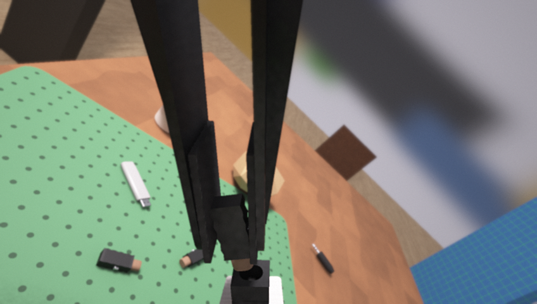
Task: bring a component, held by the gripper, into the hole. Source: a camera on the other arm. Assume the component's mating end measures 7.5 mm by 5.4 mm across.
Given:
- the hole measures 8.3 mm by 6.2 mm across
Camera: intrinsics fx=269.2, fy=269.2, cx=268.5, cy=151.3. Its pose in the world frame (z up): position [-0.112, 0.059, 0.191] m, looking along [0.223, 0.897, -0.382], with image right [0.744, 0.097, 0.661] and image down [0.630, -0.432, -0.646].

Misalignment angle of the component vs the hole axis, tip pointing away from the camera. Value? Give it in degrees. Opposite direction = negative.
-4.3
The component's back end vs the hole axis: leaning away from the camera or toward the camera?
away
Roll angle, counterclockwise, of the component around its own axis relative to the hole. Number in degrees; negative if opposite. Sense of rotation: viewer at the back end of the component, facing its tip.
0.0
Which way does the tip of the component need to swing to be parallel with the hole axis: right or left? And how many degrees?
left, 8.8°
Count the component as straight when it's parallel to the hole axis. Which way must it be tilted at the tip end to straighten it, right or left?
left
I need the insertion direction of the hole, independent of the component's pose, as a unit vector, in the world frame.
[0.66, 0.04, -0.75]
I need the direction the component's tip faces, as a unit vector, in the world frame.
[0.77, 0.00, -0.64]
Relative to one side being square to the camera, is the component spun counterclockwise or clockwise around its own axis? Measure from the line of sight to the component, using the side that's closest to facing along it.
clockwise
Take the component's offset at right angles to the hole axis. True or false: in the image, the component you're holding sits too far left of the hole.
True
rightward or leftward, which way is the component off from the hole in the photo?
leftward
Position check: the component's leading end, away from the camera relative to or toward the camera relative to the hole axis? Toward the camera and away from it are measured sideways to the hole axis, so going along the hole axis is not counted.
away
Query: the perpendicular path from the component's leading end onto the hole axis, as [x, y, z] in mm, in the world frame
[2.1, -1.0, 1.8]
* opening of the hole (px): (251, 272)
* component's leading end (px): (243, 264)
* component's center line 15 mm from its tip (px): (234, 231)
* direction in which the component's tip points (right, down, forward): [0.15, 0.90, 0.41]
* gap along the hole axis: 2 mm
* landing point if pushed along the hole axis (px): (243, 269)
